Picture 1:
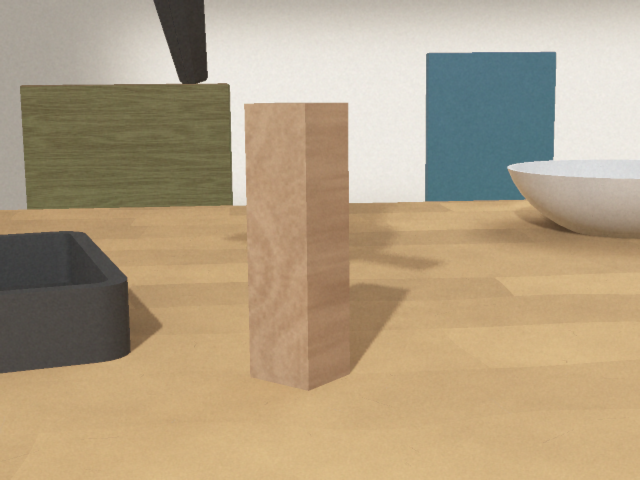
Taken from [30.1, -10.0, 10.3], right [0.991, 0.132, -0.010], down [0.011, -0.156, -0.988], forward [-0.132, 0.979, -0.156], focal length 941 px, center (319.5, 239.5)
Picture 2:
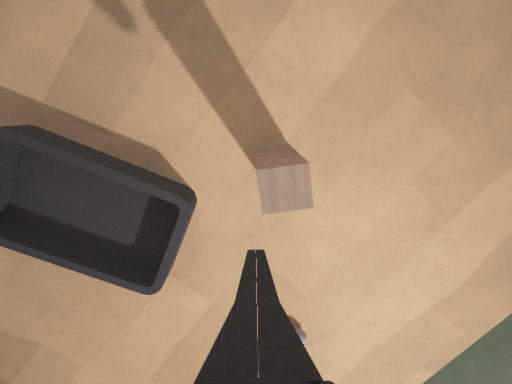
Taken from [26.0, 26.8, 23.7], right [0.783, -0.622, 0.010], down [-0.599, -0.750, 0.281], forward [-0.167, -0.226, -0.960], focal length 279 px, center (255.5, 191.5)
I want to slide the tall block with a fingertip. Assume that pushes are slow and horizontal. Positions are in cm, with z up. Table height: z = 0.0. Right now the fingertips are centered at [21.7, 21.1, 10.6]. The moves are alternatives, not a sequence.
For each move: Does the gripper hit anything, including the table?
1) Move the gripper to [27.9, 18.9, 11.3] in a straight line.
No.
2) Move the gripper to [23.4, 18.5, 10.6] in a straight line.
No.
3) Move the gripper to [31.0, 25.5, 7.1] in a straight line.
Yes.
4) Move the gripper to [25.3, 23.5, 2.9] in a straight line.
Yes.
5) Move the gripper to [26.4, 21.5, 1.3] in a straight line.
Yes.
